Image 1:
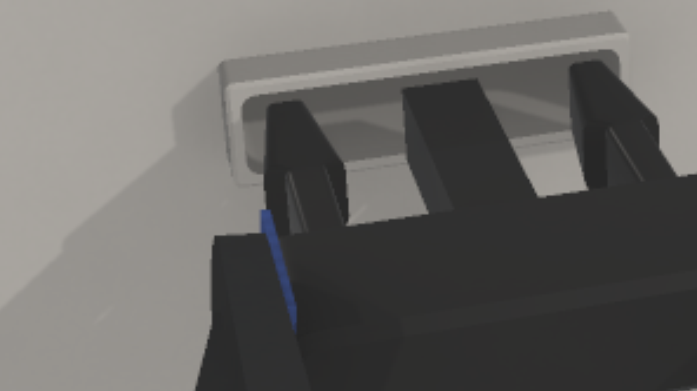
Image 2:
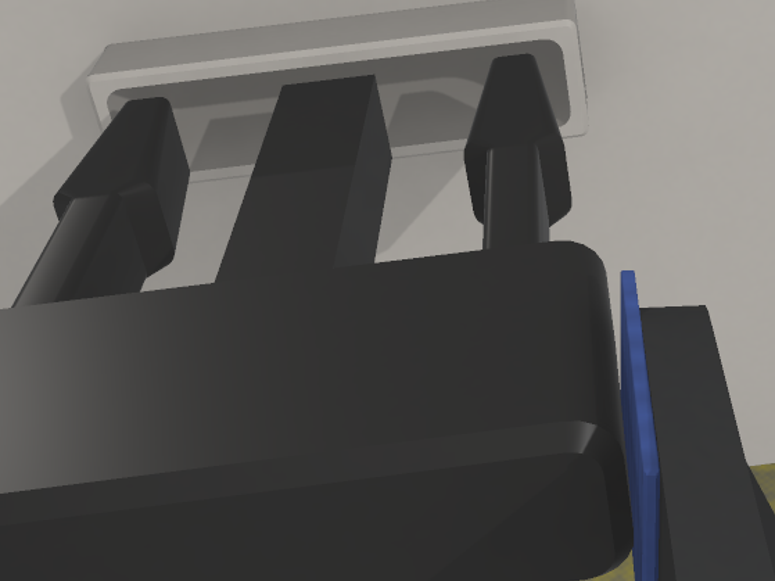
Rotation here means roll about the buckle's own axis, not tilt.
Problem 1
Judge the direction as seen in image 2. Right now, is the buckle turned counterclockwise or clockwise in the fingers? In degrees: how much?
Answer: 6° counterclockwise
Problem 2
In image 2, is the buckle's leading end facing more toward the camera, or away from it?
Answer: away
